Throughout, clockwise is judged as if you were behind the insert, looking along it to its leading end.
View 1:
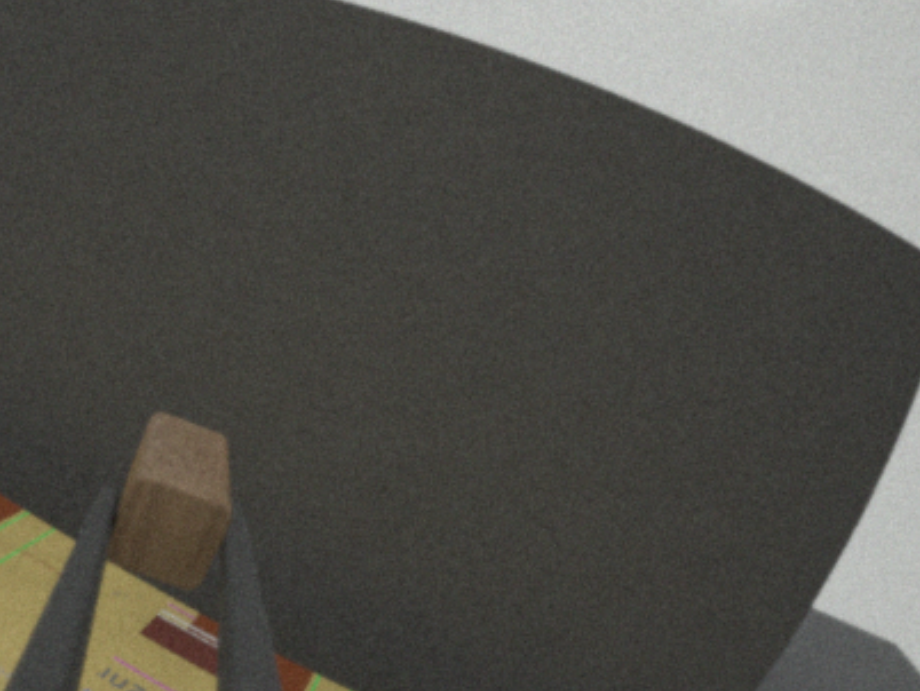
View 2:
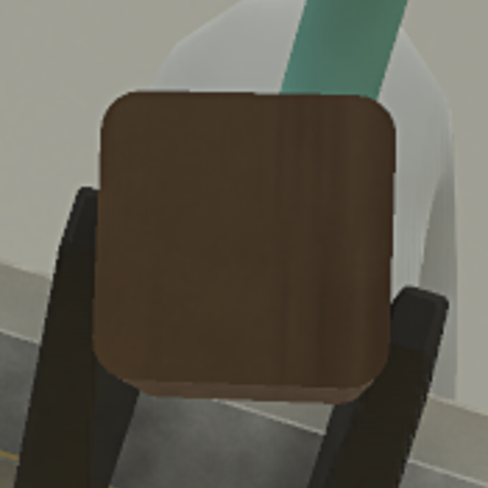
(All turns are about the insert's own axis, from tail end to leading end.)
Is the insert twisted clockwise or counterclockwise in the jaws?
clockwise
